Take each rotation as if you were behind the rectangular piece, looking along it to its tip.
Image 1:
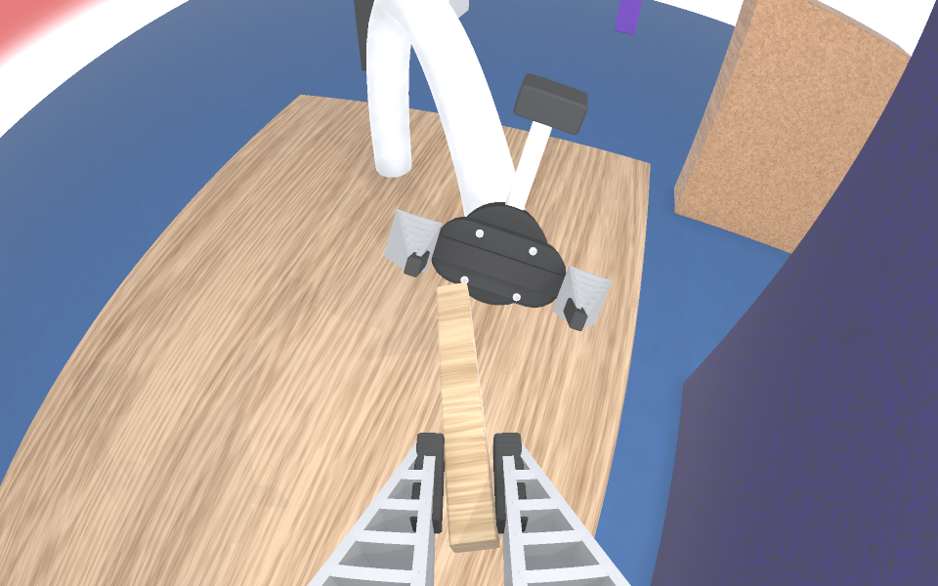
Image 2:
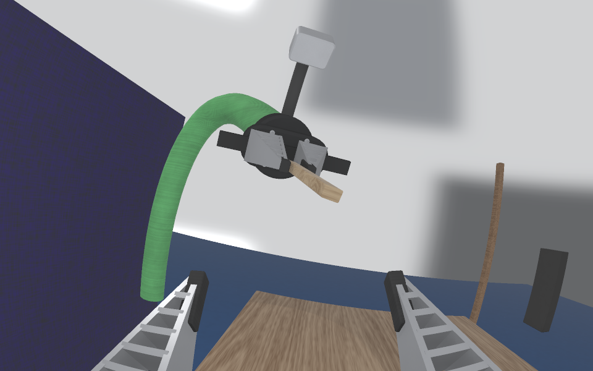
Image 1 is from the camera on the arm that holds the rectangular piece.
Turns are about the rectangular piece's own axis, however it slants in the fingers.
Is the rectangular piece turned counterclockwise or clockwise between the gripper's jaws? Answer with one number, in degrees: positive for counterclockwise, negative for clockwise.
9
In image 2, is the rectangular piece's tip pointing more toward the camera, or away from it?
toward
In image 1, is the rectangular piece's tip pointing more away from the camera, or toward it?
away
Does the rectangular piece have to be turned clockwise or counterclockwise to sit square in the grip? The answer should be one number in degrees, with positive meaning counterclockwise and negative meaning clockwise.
-9
